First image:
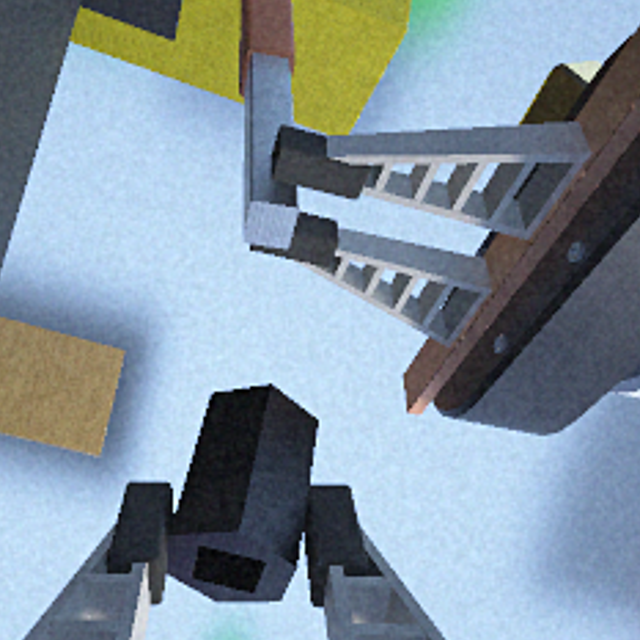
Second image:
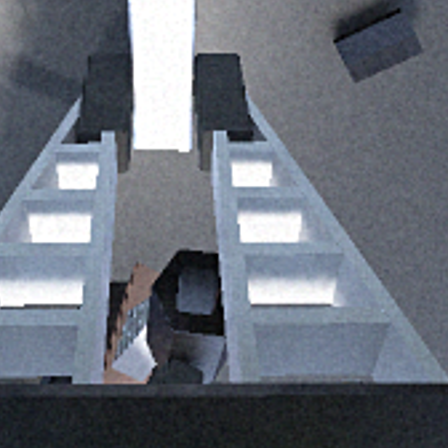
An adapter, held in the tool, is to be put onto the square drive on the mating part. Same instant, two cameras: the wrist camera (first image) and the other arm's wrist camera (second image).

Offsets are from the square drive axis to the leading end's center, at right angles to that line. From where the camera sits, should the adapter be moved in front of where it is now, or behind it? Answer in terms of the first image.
in front
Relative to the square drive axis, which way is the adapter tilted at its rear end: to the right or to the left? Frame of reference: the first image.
left
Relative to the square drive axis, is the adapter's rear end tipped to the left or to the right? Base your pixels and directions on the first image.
left
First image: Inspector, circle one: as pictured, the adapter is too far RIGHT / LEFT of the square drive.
Left
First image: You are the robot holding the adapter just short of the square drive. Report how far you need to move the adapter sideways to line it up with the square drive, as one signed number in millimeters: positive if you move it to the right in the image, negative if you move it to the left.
+3 mm
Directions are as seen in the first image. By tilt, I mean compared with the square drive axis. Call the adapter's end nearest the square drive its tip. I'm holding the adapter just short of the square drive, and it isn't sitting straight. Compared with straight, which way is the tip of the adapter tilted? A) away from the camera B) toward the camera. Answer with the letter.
A
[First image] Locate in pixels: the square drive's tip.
x=270, y=225
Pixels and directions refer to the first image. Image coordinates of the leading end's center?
x=259, y=427
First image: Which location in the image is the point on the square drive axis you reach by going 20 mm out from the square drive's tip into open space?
x=271, y=278
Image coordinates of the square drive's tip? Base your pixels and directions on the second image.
x=164, y=130
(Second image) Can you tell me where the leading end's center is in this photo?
x=201, y=290
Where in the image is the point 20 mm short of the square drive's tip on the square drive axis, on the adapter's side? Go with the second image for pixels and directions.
x=164, y=194
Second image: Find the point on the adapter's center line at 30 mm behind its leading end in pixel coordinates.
x=191, y=334
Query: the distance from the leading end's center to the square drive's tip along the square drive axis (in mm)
58 mm
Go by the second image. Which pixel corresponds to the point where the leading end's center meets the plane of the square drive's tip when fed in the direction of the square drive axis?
x=209, y=128
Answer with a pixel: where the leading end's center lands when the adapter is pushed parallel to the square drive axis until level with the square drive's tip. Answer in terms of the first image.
x=257, y=256
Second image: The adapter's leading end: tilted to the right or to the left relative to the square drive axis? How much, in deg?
right, 4.5 degrees
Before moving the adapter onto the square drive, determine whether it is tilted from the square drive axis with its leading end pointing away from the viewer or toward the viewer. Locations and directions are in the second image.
toward
